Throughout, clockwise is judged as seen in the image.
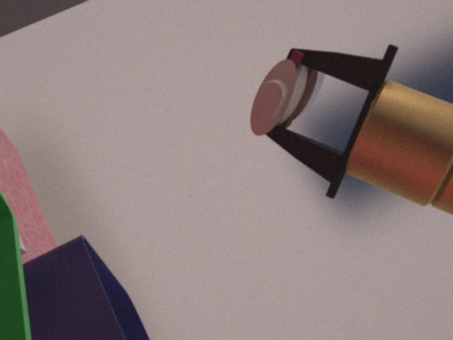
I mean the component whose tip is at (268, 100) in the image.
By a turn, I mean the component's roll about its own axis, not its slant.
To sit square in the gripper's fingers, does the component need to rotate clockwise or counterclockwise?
counterclockwise
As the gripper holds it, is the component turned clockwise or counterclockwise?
clockwise
